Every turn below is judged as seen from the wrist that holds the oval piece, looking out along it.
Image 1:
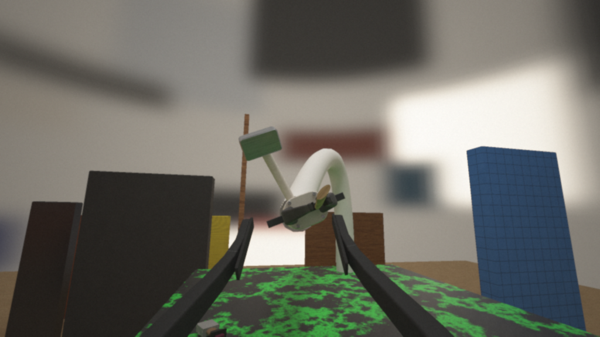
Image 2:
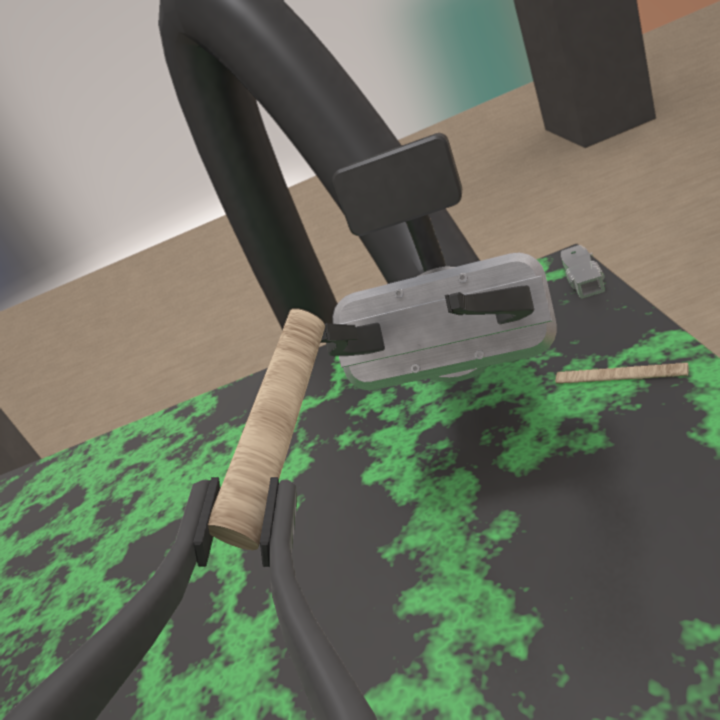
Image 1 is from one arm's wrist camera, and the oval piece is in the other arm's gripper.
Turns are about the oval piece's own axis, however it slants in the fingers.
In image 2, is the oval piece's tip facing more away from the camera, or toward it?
away

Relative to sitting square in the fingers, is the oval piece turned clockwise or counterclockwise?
clockwise

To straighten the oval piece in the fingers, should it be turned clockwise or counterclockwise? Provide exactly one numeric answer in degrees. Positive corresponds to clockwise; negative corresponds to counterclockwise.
-26.8
